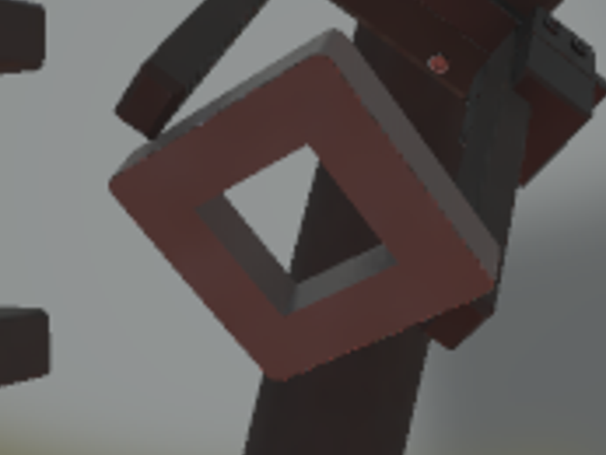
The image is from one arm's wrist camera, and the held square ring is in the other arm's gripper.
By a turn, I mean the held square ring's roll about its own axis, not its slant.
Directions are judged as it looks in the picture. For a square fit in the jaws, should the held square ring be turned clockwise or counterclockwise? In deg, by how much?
Counterclockwise, 19°

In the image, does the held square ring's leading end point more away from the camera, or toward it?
Toward
